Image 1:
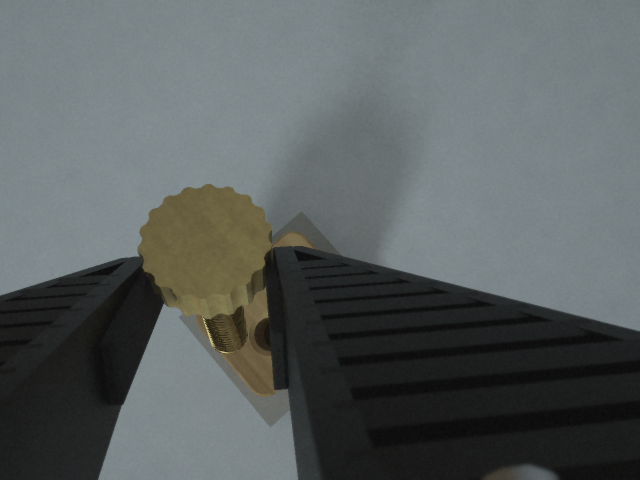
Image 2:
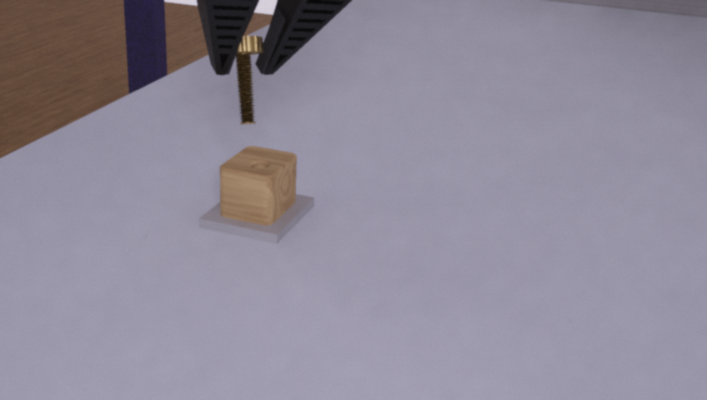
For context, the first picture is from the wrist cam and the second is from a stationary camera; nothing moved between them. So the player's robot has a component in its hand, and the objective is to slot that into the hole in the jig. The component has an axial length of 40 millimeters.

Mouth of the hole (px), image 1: (270, 334)
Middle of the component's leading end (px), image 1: (228, 336)
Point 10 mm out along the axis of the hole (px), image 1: (266, 333)
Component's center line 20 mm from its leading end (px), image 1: (219, 296)
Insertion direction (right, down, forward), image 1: [0.01, 0.17, 0.98]
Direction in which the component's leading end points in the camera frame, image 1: [-0.06, 0.50, 0.86]
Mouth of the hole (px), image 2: (259, 164)
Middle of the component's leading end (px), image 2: (247, 123)
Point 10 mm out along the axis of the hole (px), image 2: (259, 145)
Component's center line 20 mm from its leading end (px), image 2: (244, 81)
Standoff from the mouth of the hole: 21.8 mm
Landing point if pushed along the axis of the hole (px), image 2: (247, 166)
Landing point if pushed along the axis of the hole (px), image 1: (244, 336)

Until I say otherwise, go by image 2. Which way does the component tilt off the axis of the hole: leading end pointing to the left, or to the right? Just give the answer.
Right

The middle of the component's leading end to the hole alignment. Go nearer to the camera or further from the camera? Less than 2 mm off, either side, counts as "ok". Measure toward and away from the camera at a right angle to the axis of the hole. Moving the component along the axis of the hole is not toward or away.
Further

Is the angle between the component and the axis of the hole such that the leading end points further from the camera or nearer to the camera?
Nearer

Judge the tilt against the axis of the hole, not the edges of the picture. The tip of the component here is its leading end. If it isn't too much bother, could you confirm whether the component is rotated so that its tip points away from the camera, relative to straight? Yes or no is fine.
No

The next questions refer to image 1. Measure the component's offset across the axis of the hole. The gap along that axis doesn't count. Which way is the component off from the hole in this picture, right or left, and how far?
Left, 6.5 mm
